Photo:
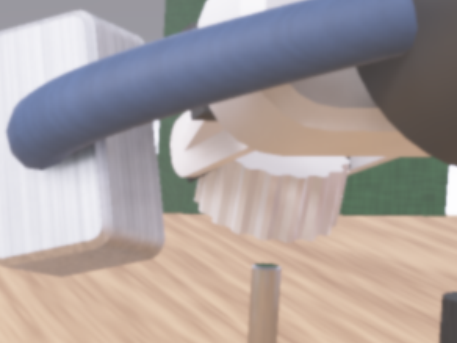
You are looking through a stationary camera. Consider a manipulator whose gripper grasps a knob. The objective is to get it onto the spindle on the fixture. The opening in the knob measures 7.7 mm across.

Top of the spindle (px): (266,265)
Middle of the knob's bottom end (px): (266,209)
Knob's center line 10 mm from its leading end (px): (273,172)
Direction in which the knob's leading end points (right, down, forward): [-0.17, 0.92, 0.36]

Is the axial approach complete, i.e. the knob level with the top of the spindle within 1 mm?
No
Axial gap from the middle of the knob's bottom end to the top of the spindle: 13 mm
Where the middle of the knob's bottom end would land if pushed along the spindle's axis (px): (262,262)
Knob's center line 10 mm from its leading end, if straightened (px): (268,169)

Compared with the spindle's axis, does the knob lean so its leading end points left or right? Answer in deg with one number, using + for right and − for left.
-6.8

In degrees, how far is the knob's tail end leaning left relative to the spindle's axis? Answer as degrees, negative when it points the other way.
-6.8

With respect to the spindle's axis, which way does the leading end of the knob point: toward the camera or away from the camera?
Away

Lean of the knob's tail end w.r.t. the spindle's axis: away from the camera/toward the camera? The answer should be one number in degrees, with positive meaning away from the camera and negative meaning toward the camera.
-16.3
